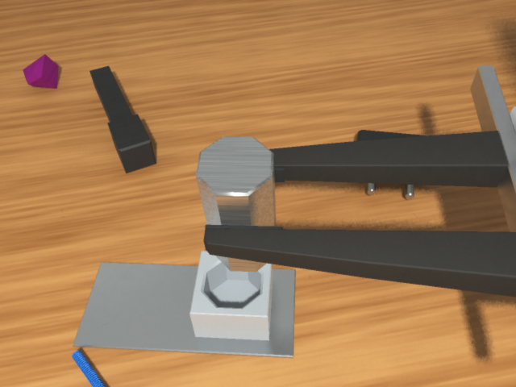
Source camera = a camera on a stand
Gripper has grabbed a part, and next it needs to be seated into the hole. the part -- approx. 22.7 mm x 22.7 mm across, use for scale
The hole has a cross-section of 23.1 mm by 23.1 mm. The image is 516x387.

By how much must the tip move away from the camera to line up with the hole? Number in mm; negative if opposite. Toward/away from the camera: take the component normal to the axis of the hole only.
+1

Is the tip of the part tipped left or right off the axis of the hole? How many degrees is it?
1° right

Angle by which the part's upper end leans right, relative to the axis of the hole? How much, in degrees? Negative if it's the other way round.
-1

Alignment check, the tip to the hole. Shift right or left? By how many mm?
7 mm left

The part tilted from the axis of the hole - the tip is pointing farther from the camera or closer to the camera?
farther

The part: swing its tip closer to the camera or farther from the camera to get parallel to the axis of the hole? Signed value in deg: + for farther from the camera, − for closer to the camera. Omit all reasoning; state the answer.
-8

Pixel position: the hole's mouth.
[232, 281]

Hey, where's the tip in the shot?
[245, 245]

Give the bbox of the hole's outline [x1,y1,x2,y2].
[203, 258, 261, 306]

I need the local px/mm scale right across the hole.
2.4

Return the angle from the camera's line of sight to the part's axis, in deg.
30

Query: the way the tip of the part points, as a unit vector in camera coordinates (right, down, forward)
[0.05, 0.58, 0.81]

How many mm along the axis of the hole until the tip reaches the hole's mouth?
25 mm

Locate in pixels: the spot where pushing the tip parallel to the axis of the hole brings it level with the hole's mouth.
[249, 282]
